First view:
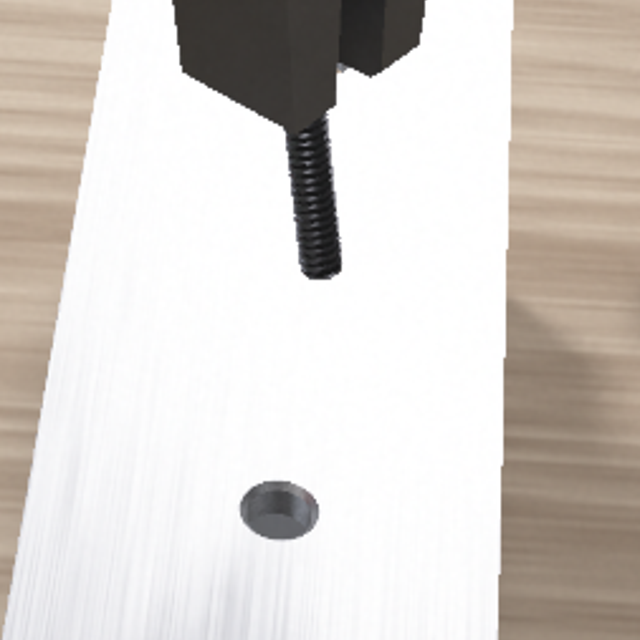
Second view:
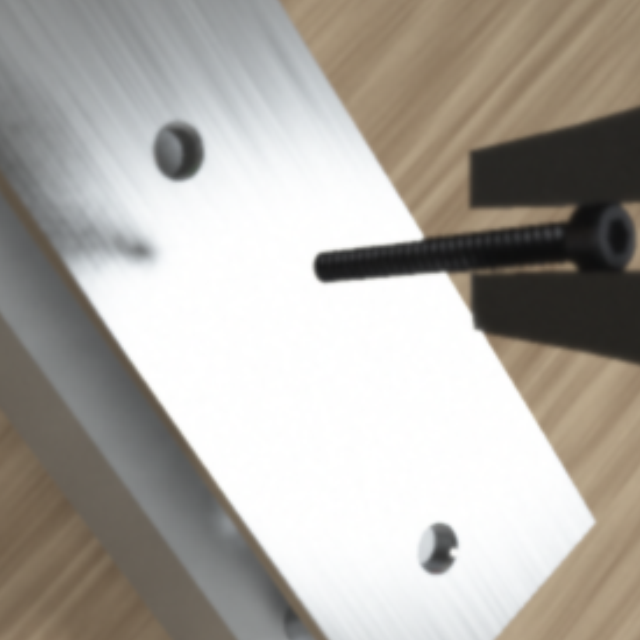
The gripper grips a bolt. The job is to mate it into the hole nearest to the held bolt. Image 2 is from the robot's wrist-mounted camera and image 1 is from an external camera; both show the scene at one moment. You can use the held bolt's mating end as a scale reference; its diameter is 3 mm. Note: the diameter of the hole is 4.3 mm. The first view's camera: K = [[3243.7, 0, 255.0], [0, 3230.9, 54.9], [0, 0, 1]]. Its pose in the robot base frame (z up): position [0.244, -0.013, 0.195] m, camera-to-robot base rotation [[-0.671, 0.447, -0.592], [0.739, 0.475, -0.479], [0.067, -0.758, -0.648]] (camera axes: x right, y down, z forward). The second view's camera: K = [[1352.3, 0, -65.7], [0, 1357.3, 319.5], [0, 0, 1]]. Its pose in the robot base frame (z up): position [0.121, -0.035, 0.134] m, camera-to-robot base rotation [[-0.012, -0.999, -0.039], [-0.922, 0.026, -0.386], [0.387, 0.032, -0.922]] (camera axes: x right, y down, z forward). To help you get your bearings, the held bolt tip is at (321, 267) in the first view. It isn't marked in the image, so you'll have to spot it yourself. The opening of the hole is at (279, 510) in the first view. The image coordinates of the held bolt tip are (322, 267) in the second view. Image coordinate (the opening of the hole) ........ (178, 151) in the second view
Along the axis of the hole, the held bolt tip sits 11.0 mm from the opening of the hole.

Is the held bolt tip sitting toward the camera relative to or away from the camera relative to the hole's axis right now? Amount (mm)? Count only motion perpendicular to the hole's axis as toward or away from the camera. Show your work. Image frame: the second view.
The second view: tip at (322, 267), hole at (178, 151)
The first view: tip at (321, 267), hole at (279, 510)
Let g be the gap along the axis, d the offset away from the second view's camera, and s the offset downward in the second view
s ≈ 10.4 mm
In the second view it looks 10.0 mm out along the axis: 0.55 g + 0.83 d - 0.07 s = 10.0
In the first view it looks 1.1 mm across the axis (right is positive): -0.83 d + 0.55 s = 1.1
Solving: g = 11.1 mm, d = 5.6 mm
So: Away, 5.6 mm
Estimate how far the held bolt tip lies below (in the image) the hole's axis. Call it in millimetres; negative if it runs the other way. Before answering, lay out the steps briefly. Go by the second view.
Tip at (322, 267), hole at (178, 151)
Gap along the axis ≈ 11.0 mm
Pushed straight in, it lands at (240, 268)
Its miss has a component of 120.9 px down in the image
Scale that way ≈ 11.58 px/mm
Offset = 120.9 / 11.58 = 10.4 mm
So: +10.4
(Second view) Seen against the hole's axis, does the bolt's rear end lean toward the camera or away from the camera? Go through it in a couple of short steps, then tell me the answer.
If it were straight, the bolt would be seen about 39° from end-on
It's seen about 47° from end-on
Its rear end leans 47 - 39 = 8° away from the camera, so its tip points toward the camera
So: Away
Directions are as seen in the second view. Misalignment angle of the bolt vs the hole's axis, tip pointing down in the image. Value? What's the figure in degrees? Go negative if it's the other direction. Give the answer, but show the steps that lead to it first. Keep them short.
Tip at (322, 267)
20 mm back along its center line: (547, 244)
If it were straight, that would be at (517, 266)
The difference has a component of 19.0 px up in the image
At about 14.92 px/mm, that's 19.0 / 14.92 = 1.3 mm
Its rear end leans asin(1.3 / 20) = 4° that way, so its tip points down in the image
So: +4
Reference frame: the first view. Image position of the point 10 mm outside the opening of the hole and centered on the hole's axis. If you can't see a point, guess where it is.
(290, 405)
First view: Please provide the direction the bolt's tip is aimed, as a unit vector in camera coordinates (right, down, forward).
[0.09, 0.78, 0.61]
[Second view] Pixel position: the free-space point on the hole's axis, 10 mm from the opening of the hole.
(248, 140)
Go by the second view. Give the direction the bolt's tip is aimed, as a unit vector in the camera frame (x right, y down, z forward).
[-0.52, 0.05, 0.85]
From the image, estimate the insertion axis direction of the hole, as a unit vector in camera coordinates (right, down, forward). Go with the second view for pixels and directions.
[-0.39, -0.03, 0.92]
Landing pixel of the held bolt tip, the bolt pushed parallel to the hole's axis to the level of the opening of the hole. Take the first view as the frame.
(308, 382)
